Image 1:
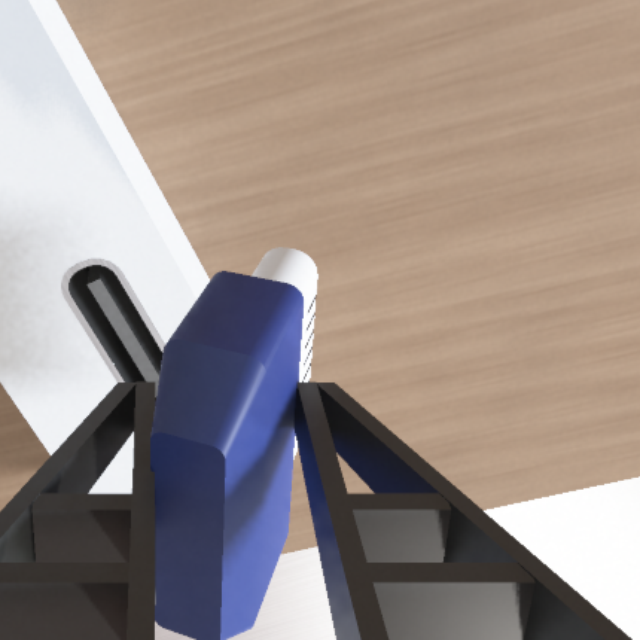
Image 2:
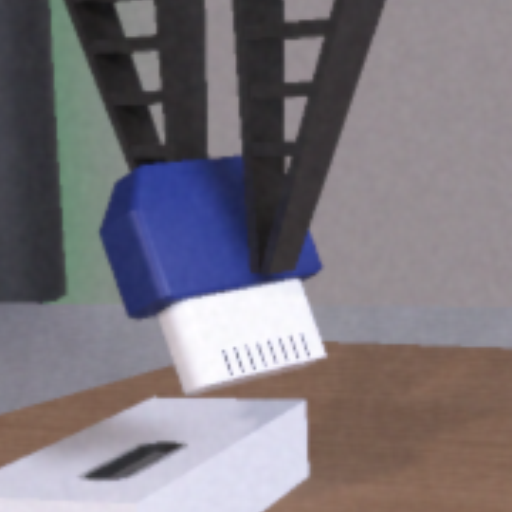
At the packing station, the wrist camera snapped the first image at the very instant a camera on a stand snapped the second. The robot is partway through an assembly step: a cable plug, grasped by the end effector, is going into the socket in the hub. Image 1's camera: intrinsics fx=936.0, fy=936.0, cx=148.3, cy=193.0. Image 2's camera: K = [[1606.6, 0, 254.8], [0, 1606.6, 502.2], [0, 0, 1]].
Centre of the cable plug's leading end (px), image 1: (284, 347)
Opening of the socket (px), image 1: (131, 347)
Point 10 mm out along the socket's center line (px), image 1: (128, 395)
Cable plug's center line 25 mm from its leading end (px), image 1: (207, 503)
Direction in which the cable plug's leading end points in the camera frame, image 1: [0.39, -0.40, 0.83]
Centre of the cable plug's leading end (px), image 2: (258, 376)
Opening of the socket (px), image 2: (135, 460)
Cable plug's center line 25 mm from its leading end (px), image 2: (197, 202)
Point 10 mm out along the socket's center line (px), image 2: (131, 390)
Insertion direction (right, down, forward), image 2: [0.04, 0.97, 0.23]
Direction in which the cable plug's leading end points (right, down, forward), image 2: [0.33, 0.94, -0.03]
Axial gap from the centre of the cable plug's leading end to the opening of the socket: 12.4 mm
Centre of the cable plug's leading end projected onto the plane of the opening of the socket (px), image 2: (261, 465)
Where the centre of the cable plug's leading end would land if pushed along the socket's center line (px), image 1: (272, 290)
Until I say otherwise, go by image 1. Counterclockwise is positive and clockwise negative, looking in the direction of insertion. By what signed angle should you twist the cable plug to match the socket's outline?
+27°
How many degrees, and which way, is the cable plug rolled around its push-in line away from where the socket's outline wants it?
27° clockwise.
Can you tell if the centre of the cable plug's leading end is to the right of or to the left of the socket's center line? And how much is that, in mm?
Right, 17.8 mm
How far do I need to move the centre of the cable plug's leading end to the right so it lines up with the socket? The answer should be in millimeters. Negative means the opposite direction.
-17.8
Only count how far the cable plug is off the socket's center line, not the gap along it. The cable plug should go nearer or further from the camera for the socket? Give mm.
Further, 6.6 mm.
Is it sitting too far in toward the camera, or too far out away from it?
Too far in toward the camera
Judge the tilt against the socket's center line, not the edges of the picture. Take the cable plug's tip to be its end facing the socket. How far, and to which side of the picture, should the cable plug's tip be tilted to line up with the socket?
23° to the left
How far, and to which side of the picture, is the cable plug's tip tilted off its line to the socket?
23° to the right
